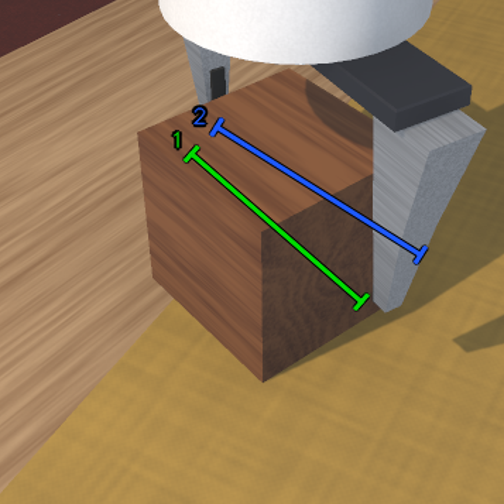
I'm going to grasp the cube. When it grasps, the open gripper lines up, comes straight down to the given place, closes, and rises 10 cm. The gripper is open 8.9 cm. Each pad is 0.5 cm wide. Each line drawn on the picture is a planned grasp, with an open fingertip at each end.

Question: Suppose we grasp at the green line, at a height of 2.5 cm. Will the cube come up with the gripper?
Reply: Yes
